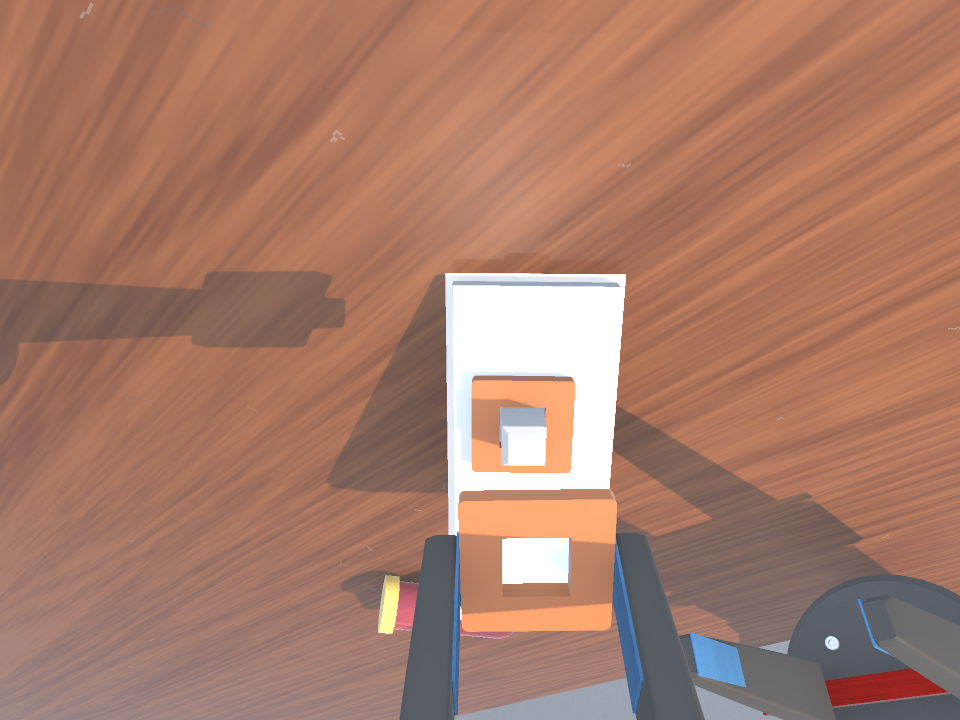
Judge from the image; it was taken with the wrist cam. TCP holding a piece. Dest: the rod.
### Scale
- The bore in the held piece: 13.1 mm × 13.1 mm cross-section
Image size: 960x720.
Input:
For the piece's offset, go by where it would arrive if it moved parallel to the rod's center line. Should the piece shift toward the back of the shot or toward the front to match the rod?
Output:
Toward the back
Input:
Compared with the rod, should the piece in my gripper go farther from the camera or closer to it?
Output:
It should go farther from the camera.
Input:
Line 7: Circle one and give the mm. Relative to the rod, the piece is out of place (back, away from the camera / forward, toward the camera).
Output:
Forward, toward the camera, 4 mm
